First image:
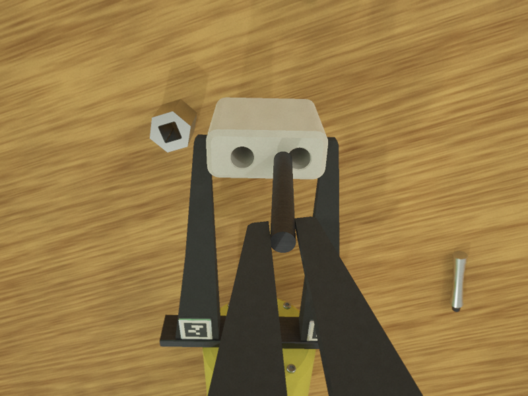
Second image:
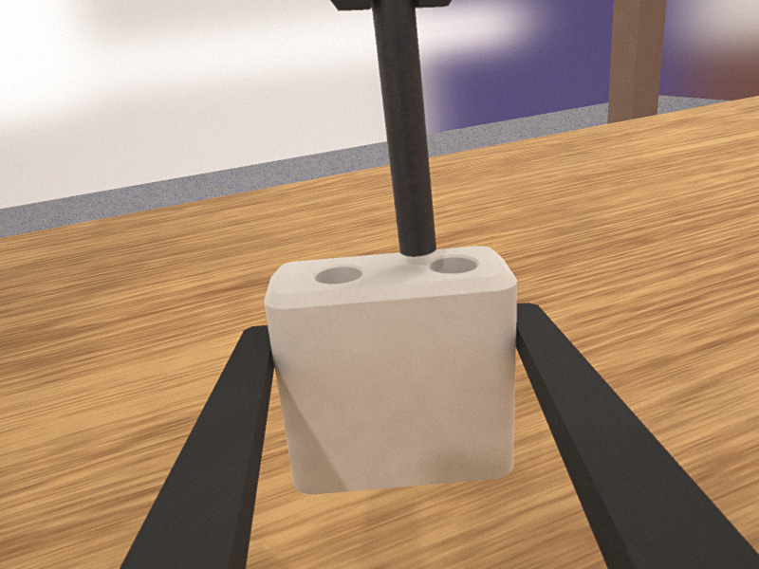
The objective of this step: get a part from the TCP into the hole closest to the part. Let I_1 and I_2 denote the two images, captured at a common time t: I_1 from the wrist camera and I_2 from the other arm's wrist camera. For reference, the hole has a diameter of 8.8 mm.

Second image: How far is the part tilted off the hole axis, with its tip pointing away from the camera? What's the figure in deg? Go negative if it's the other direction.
1
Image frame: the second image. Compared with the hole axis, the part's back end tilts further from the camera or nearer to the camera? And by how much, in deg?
1 degree nearer
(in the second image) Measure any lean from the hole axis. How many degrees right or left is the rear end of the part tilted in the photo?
3° left.
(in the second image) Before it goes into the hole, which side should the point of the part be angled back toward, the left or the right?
It should be angled back toward the left.
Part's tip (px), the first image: (282, 159)
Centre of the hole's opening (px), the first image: (299, 159)
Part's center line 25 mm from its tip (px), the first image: (282, 193)
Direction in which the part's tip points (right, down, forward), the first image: [0.05, -0.50, 0.86]
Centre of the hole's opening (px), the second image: (452, 263)
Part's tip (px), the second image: (418, 249)
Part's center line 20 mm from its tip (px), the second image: (407, 141)
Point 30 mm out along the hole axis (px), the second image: (448, 95)
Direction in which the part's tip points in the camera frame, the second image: [0.13, 0.91, 0.40]
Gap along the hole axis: 3.0 mm
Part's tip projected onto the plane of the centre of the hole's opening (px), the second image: (418, 264)
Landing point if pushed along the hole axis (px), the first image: (282, 156)
